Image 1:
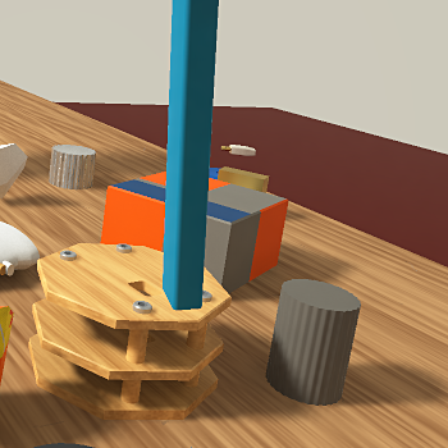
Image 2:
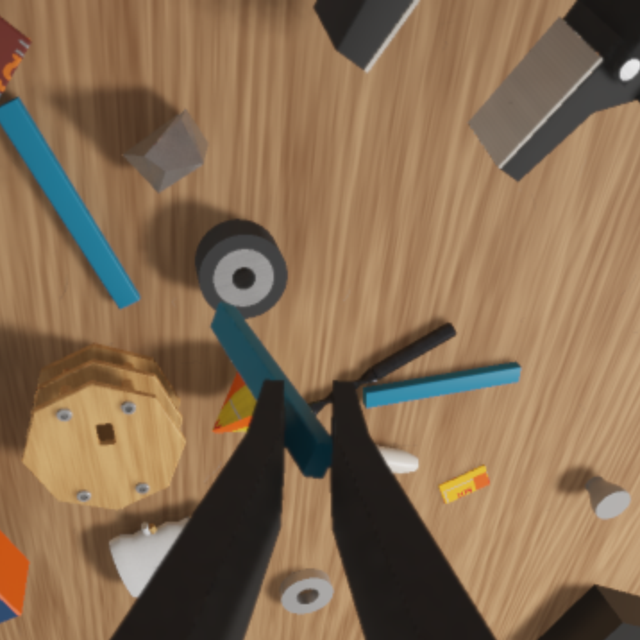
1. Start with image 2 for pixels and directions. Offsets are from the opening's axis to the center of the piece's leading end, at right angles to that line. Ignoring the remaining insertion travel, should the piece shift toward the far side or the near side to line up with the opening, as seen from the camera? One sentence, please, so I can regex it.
It should shift toward the far side.
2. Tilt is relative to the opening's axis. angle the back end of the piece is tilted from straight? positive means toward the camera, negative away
+2.2°
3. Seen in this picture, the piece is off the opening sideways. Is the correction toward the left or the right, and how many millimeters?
Toward the left, 39.5 mm
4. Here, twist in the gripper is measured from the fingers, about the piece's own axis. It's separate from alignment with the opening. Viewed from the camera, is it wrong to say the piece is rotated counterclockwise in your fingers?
Yes
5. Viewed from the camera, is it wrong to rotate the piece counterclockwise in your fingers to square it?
No
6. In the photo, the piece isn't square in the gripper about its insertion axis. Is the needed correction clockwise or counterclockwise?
Counterclockwise
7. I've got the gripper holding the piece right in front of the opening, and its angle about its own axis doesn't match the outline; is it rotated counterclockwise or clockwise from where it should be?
It's rotated 24.5° clockwise from where it should be.
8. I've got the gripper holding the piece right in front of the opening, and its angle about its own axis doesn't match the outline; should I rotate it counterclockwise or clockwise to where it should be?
Rotate it 24.5° counterclockwise.
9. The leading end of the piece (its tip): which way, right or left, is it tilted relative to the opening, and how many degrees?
Left, 9.0°
